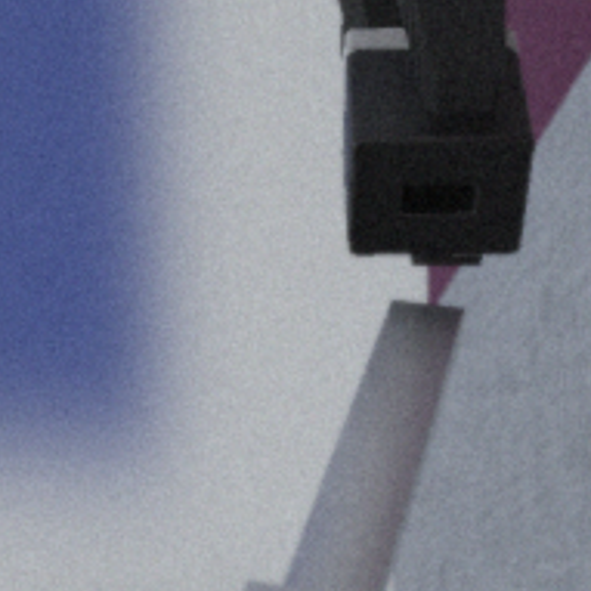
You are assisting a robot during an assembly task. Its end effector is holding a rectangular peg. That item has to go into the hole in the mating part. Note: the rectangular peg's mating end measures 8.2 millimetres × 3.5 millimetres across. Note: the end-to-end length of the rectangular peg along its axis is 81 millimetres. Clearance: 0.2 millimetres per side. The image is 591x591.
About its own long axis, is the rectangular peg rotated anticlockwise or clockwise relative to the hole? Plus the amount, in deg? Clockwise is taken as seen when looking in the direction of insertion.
0°
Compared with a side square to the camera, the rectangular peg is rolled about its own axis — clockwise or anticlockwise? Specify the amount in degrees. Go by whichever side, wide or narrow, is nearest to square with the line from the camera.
Anticlockwise, 12°
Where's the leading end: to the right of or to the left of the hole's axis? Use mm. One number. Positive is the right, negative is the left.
-2.7
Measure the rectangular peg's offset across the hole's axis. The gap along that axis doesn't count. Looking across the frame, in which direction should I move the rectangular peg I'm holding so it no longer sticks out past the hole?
To the right.
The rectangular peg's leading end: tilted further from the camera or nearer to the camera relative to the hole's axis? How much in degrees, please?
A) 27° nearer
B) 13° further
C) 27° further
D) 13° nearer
B
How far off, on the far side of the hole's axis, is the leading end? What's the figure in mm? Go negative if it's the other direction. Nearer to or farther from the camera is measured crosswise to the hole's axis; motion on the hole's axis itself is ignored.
0.7
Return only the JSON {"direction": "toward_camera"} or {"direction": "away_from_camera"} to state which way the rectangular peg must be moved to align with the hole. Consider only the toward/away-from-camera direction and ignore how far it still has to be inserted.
{"direction": "toward_camera"}
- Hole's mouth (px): (438, 200)
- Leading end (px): (427, 318)
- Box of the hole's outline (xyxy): [401, 185, 477, 214]
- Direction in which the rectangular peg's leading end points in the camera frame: [0.23, -0.64, 0.73]
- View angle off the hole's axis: 35°
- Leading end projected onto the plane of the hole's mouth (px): (415, 209)
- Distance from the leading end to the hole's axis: 2.8 mm
